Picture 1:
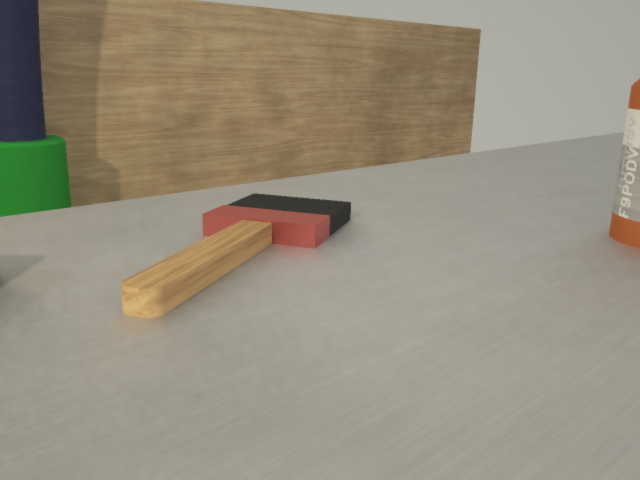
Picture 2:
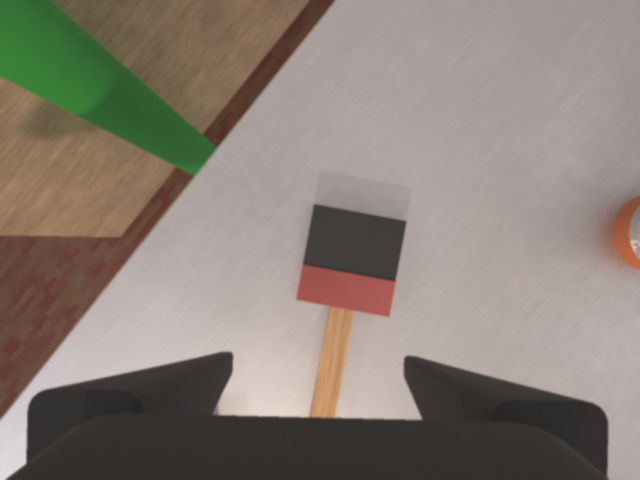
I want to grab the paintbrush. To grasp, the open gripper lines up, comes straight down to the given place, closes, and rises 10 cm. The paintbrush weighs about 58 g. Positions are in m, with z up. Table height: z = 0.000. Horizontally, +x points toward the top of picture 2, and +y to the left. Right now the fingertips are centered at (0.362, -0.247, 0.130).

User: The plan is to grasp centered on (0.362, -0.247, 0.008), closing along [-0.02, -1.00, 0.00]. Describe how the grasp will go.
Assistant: A finger hits the paintbrush on the way in.
